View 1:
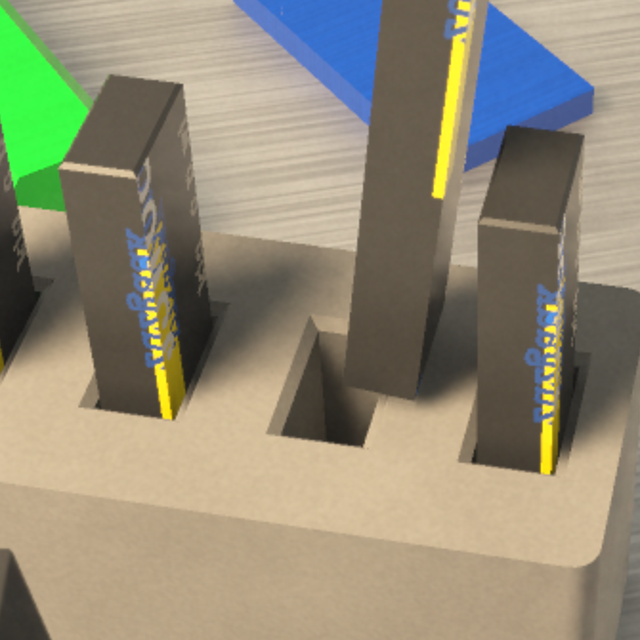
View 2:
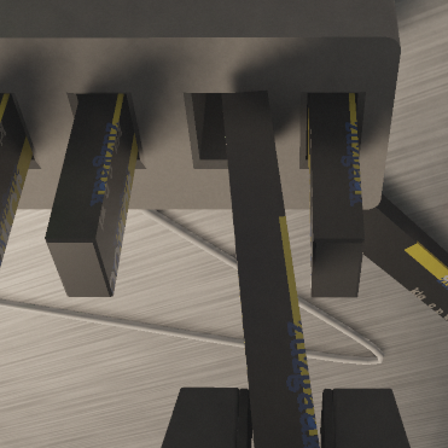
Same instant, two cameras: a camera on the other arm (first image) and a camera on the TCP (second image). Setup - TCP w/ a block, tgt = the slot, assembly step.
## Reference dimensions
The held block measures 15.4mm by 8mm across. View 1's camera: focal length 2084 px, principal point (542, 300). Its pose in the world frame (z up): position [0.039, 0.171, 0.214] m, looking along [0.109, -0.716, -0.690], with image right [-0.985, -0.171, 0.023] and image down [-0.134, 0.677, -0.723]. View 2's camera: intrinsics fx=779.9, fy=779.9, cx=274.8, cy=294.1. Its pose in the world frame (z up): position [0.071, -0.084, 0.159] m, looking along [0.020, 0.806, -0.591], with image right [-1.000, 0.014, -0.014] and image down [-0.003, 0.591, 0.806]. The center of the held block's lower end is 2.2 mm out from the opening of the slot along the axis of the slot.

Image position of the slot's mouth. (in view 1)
(339, 379)

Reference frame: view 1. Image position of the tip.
(394, 347)

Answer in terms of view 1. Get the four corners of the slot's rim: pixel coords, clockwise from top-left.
(317, 322), (396, 333), (362, 439), (279, 427)

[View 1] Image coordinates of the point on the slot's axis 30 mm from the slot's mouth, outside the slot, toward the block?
(326, 171)

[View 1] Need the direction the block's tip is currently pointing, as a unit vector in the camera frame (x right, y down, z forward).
[-0.14, 0.70, 0.70]

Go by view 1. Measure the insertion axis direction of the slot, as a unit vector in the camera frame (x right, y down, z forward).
[-0.02, 0.72, 0.69]

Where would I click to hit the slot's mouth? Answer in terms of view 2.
(219, 132)

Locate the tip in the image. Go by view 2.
(246, 124)

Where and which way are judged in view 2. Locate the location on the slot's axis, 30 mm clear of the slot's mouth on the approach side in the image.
(209, 256)

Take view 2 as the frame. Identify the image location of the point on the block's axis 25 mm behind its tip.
(258, 226)

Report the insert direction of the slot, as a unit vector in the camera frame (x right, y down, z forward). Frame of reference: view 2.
[0.01, -0.81, 0.59]

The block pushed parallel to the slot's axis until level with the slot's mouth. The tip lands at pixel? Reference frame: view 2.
(246, 116)

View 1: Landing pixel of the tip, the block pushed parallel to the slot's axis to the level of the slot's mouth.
(394, 360)

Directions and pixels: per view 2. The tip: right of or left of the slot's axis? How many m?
0.0048 m right

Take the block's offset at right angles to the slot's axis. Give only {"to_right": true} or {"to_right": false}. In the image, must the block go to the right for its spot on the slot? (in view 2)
{"to_right": false}

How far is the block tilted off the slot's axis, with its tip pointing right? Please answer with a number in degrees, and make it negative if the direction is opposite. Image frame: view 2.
-7

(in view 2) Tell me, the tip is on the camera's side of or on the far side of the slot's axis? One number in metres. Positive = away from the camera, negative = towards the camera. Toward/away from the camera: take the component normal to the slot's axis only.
-0.0046

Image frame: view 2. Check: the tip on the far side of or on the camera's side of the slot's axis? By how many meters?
0.0046 m to the camera's side

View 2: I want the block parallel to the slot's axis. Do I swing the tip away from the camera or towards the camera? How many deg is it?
1° towards

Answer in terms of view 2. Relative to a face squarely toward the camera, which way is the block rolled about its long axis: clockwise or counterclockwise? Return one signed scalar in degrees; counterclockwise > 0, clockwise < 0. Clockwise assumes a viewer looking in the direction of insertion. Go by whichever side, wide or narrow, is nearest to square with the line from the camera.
-3
